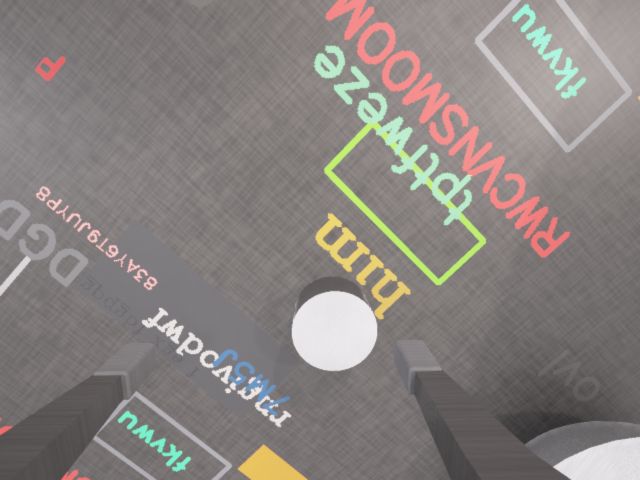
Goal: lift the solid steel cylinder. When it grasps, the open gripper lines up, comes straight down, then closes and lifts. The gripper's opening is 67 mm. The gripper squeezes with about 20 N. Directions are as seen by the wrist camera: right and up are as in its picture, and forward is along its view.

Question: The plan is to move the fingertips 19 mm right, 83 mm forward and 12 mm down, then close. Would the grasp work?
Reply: Yes.

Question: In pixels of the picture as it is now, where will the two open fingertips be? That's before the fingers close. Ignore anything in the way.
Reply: (269, 322) and (394, 321)

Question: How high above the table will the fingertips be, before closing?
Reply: 6 mm
